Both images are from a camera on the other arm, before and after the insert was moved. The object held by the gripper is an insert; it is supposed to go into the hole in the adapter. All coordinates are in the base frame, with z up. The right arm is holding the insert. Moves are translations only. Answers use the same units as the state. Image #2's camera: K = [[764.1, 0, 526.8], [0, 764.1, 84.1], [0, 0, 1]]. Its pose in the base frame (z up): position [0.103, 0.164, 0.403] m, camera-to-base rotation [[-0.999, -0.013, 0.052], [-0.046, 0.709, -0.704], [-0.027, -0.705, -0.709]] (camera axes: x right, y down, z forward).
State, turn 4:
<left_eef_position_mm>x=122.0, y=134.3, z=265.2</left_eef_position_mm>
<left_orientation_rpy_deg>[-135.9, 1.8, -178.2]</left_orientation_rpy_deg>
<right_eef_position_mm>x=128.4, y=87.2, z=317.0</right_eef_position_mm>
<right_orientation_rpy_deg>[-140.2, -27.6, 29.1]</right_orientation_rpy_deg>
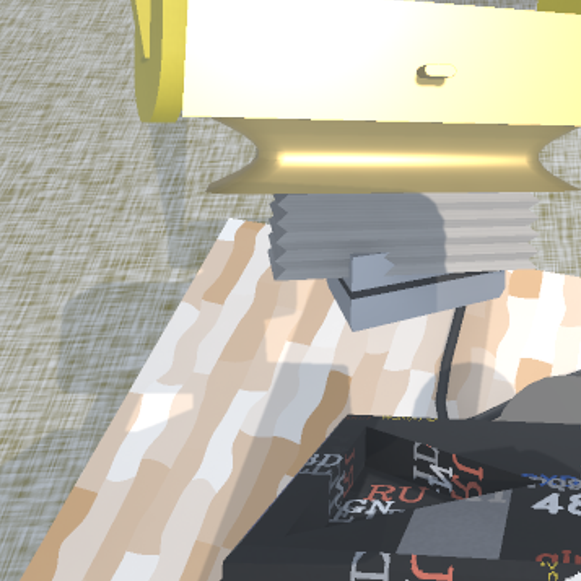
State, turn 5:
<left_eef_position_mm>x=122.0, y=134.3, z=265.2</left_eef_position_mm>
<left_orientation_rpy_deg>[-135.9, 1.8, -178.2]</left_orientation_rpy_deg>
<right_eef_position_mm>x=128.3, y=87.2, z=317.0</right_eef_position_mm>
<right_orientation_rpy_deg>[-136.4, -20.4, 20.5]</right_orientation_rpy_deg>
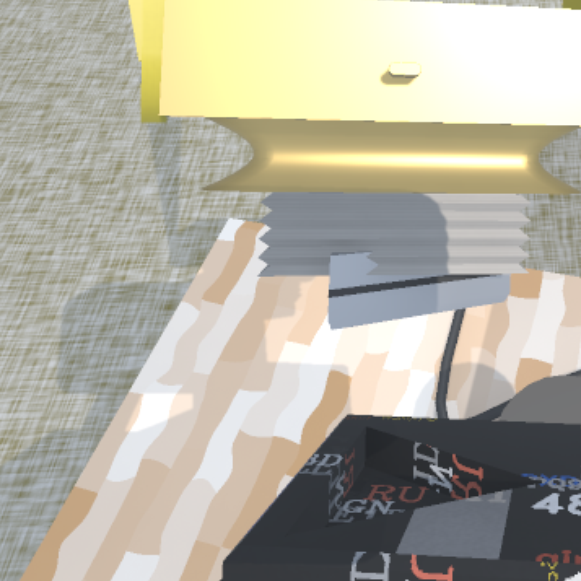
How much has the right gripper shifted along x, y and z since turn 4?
x=-0.1, y=0.0, z=0.0
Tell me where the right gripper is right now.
x=128.3, y=87.2, z=317.0
